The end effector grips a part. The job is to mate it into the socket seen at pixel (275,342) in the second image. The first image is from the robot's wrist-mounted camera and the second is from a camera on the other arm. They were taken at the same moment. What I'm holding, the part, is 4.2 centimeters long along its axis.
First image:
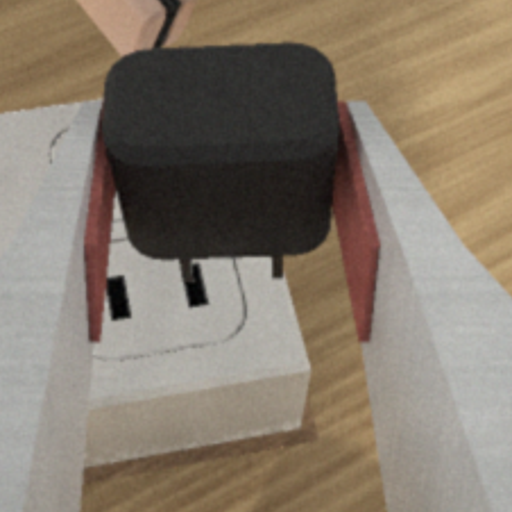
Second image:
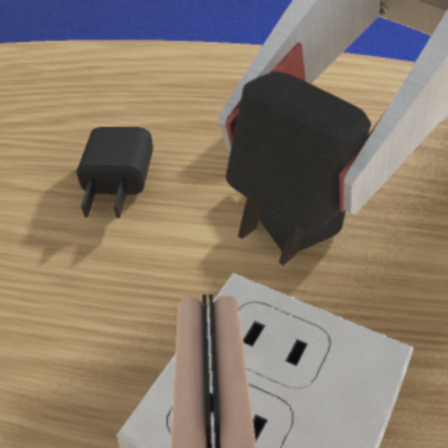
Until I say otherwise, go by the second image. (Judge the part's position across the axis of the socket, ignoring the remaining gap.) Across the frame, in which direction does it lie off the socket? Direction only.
left
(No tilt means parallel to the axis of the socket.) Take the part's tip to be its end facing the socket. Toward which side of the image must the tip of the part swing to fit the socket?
Right
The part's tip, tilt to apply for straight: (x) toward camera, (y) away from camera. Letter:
y
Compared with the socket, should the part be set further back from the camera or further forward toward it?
Further forward
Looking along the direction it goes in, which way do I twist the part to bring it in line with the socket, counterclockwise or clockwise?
Twist it 11° counterclockwise.
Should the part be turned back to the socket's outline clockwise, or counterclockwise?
counterclockwise
